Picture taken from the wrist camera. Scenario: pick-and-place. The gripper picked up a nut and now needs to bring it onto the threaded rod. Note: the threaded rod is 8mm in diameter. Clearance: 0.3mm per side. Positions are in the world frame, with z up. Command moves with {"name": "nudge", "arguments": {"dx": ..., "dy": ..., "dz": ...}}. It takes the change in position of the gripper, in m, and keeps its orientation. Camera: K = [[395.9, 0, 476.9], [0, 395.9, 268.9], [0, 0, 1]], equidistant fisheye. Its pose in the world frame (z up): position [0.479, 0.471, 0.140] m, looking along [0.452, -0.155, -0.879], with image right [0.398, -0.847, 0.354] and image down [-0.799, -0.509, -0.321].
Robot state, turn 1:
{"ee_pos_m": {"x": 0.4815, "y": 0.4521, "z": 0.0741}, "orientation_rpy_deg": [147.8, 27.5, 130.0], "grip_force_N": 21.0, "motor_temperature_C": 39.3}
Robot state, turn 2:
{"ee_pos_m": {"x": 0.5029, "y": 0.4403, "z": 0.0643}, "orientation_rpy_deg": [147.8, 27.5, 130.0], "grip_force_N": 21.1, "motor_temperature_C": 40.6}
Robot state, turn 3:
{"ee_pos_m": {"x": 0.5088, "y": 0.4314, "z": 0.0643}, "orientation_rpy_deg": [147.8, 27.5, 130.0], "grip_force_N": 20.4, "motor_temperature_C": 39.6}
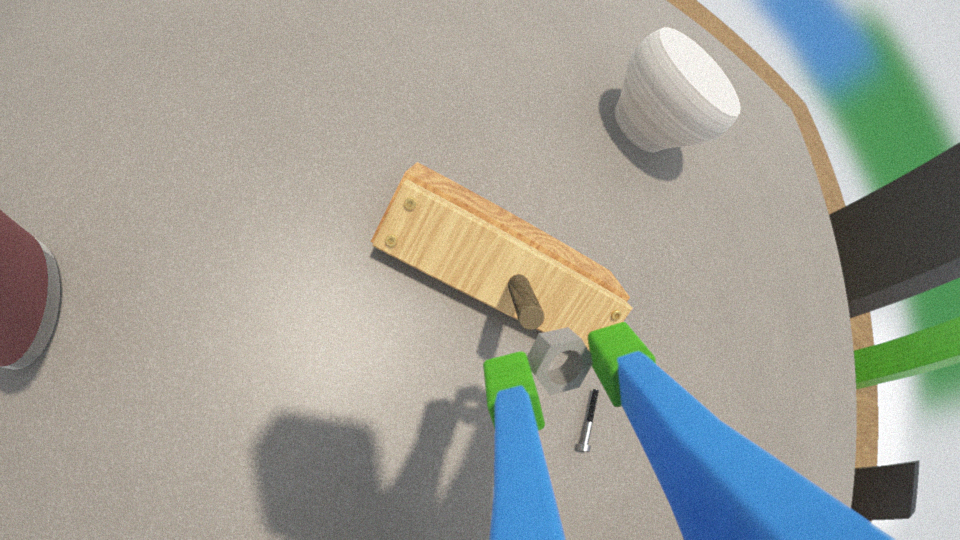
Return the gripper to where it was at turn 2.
{"name": "nudge", "arguments": {"dx": -0.0059, "dy": 0.0089, "dz": 0.0000}}
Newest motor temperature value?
39.6 C
